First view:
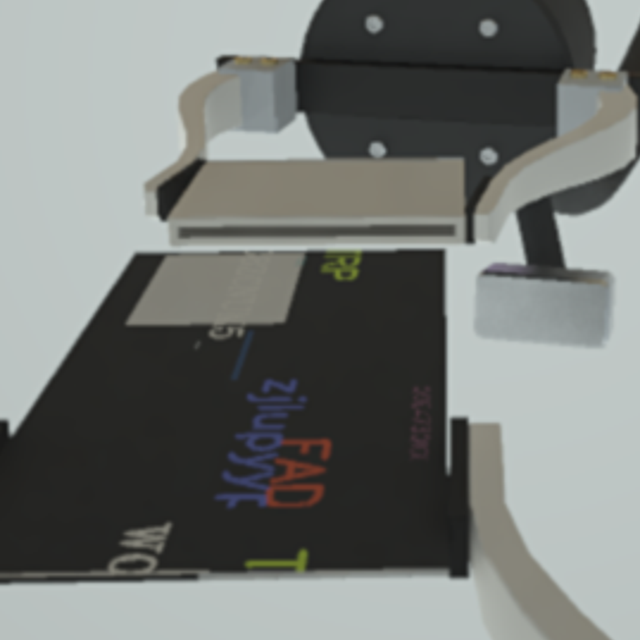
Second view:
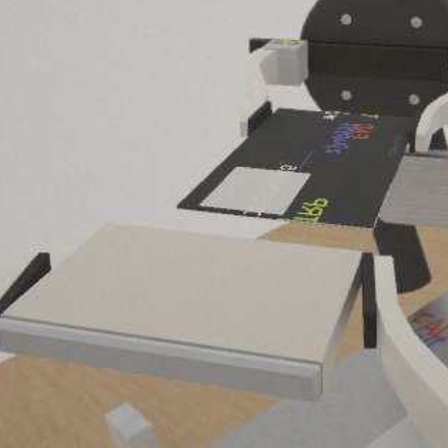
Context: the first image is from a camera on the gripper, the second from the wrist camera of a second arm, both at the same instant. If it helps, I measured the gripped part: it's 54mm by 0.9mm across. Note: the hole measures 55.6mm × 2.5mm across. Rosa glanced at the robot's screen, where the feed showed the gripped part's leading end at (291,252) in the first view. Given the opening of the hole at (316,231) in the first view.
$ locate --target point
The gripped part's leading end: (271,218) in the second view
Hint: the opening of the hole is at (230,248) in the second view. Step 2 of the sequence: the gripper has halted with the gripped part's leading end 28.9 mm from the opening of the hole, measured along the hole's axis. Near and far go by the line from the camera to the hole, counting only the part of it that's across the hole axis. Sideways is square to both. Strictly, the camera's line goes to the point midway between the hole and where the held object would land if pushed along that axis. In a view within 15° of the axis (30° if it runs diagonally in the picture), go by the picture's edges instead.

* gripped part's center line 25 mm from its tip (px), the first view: (270,315)
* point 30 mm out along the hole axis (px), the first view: (295,294)
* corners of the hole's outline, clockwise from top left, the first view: (176,226), (455,224), (455,236), (177,238)
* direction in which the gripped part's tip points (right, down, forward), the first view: [-0.02, -0.24, 0.97]
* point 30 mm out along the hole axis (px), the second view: (274,190)
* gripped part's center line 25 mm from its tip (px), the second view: (299,179)
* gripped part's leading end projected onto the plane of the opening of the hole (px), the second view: (229,278)
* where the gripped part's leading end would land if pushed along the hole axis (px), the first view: (311,196)

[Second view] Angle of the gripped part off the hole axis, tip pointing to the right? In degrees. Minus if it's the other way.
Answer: -1

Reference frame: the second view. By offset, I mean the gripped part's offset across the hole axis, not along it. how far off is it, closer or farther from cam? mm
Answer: farther, 6.5 mm

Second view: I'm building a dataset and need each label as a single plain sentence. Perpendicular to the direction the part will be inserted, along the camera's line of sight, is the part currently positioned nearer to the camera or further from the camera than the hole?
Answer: It is positioned further from the camera.

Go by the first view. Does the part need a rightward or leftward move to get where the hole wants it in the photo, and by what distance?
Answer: Rightward, 3.2 mm

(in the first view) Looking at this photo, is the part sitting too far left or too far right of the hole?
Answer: It's sitting too far left.
